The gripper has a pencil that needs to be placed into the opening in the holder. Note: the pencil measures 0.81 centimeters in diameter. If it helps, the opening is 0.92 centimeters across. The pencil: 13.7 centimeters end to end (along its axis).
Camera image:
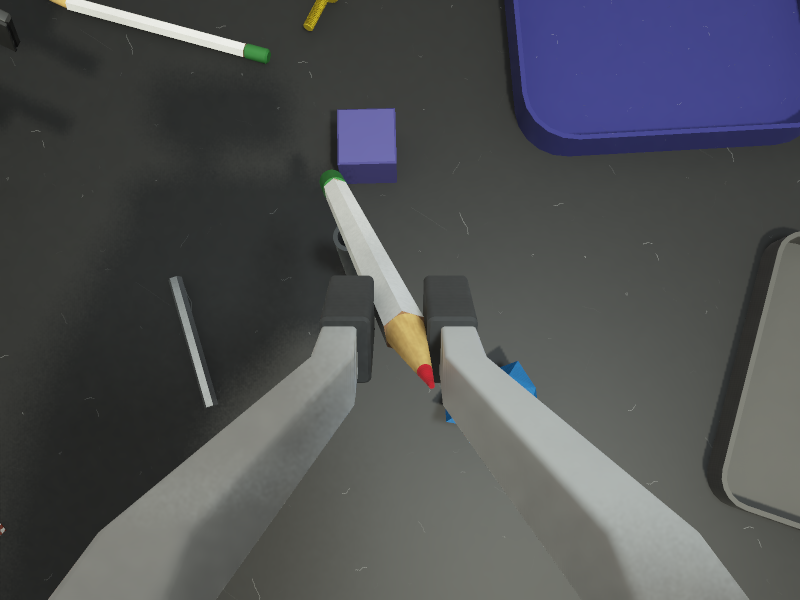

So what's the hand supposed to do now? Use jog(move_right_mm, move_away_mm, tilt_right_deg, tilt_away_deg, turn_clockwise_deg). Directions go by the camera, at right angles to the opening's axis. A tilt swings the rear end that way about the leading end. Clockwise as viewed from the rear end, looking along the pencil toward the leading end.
jog(0.4, -0.2, -3, 35, 0)
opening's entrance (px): x=348, y=236
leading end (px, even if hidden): x=331, y=181
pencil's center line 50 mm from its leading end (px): x=351, y=221
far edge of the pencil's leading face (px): x=329, y=172
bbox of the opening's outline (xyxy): [337, 226, 358, 246]
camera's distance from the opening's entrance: 28.6 cm
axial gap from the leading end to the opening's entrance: 0.0671 m
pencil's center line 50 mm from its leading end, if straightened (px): x=311, y=111
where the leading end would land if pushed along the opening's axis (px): x=347, y=236
